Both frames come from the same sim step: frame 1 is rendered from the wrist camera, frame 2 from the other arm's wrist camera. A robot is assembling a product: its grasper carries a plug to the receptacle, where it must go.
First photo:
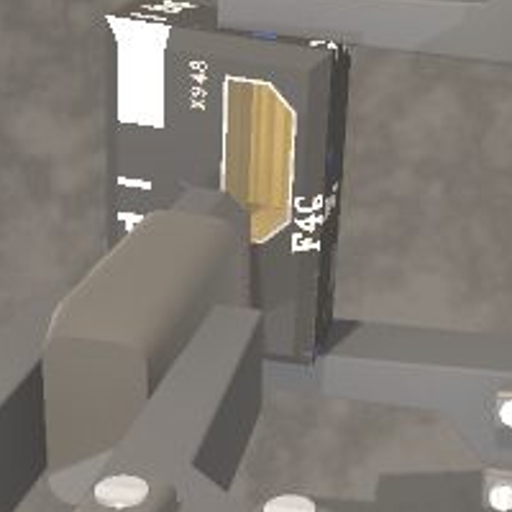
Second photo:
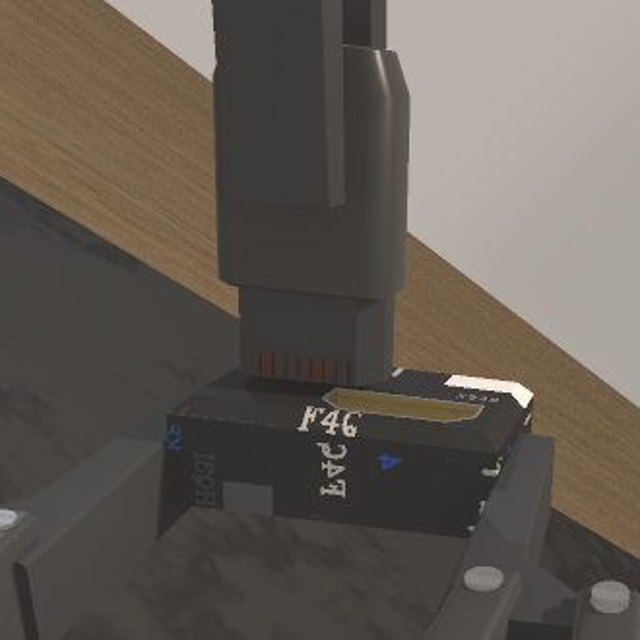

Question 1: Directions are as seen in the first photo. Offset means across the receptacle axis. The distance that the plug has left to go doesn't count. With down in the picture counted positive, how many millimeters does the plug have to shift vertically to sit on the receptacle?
-13.7 mm
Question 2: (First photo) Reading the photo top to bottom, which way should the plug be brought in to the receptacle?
Toward the top
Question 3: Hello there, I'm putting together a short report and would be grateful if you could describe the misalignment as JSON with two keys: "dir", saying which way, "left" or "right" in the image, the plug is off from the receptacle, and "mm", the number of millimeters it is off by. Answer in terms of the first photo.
{"dir": "left", "mm": 6.1}
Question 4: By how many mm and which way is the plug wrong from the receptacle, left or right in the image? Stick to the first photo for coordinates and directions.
6.1 mm left
